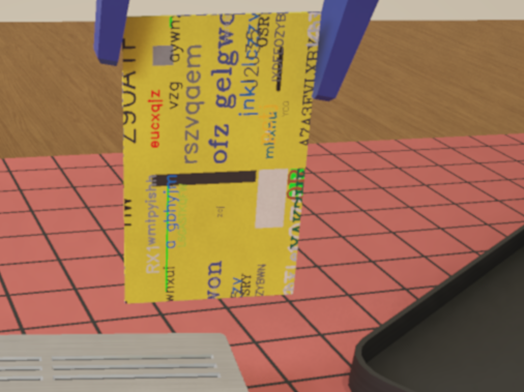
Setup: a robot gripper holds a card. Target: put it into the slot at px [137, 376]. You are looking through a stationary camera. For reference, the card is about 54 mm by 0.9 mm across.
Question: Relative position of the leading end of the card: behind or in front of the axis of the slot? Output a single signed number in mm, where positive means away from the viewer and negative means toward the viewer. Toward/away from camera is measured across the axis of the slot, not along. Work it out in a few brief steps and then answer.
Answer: Tip at (209,298), slot at (137,376)
Gap along the axis ≈ 28.6 mm
Pushed straight in, it lands at (200,374)
Its miss has a component of 8.2 px away from the viewer
Scale that way ≈ 1.62 px/mm
Offset = 8.2 / 1.62 = 5.1 mm
Answer: +5.1
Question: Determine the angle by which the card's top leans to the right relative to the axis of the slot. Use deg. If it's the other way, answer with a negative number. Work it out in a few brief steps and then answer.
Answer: Tip at (209,298)
50 mm back along its center line: (216,144)
If it were straight, that would be at (227,145)
The difference has a component of 10.7 px to the left
At about 3.48 px/mm, that's 10.7 / 3.48 = 3.1 mm
Its top leans asin(3.1 / 50) = 4° that way, so its tip points to the right
Answer: -4
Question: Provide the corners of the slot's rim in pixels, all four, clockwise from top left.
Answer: (57,376), (214,374), (215,376), (58,378)
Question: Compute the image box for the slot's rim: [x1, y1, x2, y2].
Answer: [57, 374, 215, 378]
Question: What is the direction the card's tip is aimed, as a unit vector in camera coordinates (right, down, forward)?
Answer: [0.00, 0.86, 0.51]
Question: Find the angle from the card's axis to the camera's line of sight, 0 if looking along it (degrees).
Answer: 63
